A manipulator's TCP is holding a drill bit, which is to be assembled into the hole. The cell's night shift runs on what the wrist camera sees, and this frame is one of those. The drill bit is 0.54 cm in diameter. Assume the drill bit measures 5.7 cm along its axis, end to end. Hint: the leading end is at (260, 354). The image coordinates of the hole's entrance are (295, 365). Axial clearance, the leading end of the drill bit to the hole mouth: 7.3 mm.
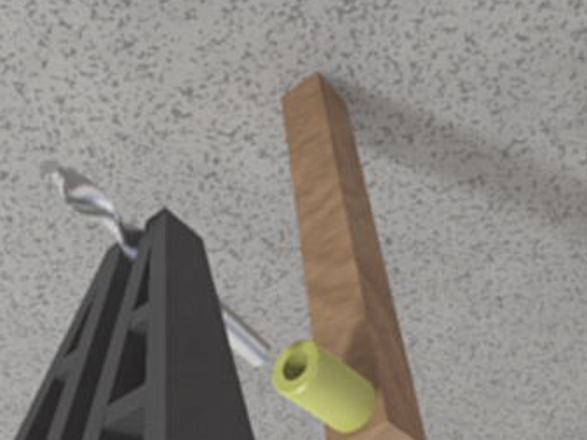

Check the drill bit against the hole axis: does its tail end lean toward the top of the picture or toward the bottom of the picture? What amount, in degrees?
up, 5 degrees

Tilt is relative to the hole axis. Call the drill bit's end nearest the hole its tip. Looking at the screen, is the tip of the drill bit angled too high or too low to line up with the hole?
Too low

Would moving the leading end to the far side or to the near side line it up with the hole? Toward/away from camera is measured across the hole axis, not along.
near side

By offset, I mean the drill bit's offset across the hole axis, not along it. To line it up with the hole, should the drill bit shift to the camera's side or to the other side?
the camera's side

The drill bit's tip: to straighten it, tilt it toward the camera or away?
Toward, by 8°.

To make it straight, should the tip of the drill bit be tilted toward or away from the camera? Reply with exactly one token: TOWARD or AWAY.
TOWARD

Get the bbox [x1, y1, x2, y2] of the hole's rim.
[282, 350, 308, 380]

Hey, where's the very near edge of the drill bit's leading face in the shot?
(266, 359)

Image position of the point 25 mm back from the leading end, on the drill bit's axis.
(184, 287)

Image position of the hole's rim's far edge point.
(286, 359)

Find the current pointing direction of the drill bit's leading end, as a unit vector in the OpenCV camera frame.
[0.50, 0.54, 0.68]

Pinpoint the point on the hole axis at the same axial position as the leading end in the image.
(271, 348)

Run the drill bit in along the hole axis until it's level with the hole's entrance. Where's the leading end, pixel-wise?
(284, 371)

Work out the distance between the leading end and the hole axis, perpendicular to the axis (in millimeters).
2.8 mm
